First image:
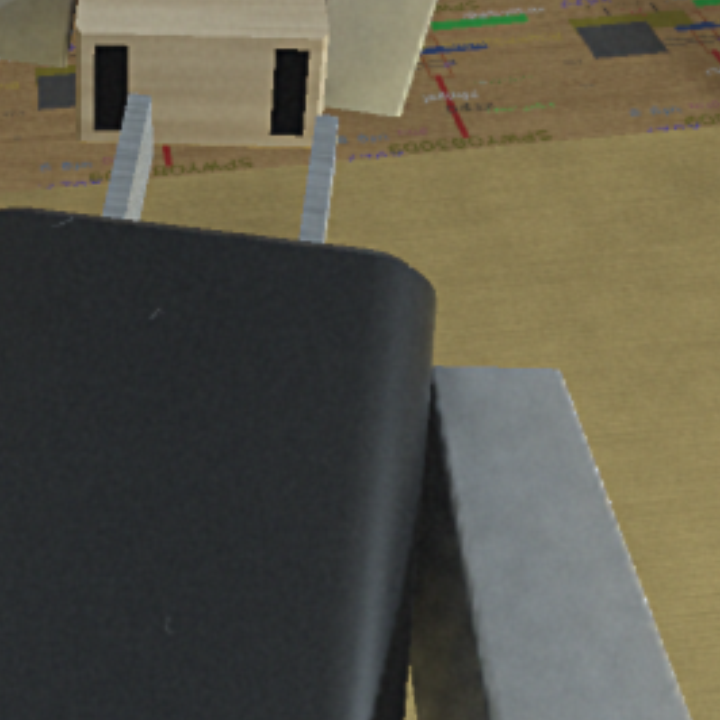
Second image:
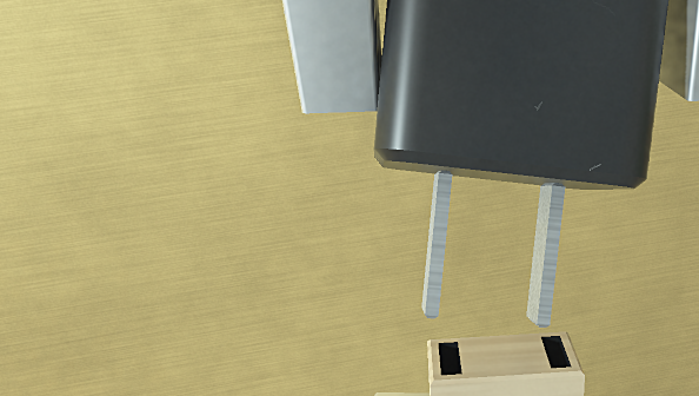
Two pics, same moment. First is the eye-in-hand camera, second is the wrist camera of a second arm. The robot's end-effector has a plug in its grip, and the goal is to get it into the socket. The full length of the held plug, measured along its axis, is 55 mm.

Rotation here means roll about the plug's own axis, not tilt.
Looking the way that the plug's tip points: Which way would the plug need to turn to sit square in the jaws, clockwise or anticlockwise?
Clockwise
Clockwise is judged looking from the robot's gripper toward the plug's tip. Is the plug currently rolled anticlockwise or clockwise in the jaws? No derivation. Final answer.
Anticlockwise
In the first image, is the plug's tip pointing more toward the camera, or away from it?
Away
